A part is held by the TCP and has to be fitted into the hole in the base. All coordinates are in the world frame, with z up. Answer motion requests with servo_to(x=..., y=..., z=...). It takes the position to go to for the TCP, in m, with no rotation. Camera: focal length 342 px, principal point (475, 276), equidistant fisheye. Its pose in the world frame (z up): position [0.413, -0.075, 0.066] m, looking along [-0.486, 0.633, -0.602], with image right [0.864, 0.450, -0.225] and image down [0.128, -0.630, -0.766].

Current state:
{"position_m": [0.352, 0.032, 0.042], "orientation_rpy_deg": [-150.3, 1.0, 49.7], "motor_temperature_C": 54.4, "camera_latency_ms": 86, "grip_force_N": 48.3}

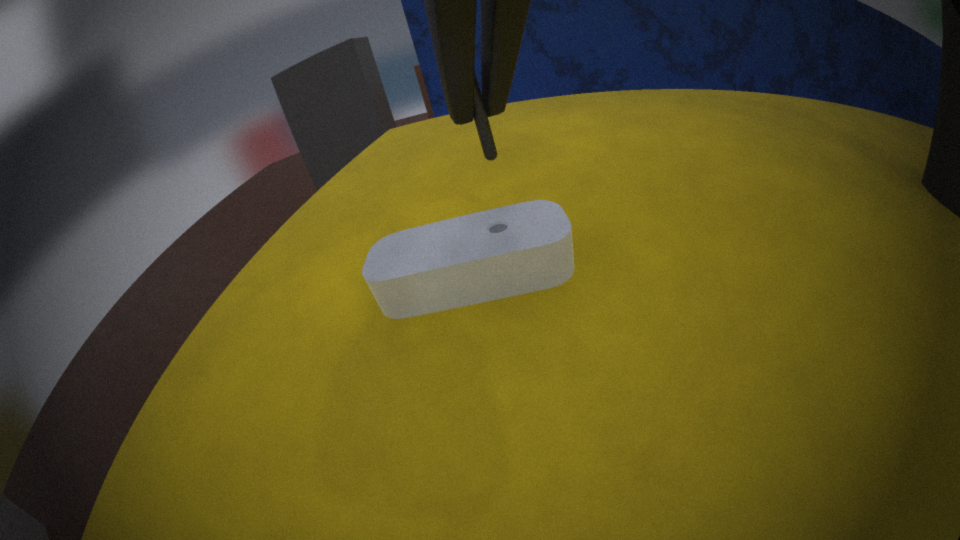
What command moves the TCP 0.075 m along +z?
servo_to(x=0.352, y=0.032, z=0.117)
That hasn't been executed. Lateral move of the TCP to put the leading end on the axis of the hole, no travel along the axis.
servo_to(x=0.366, y=0.001, z=0.042)
